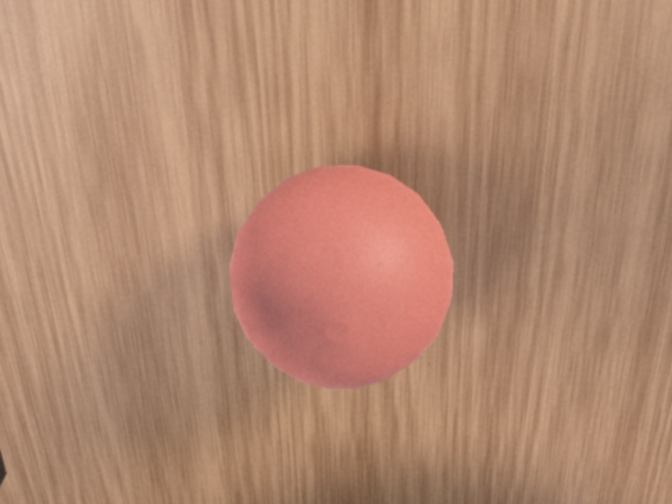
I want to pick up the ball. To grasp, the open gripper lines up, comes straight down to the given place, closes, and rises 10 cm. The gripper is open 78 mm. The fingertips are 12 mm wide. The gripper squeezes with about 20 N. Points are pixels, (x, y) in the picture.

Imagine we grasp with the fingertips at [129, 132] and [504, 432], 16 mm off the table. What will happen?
It's held firmly, and lifts cleanly.
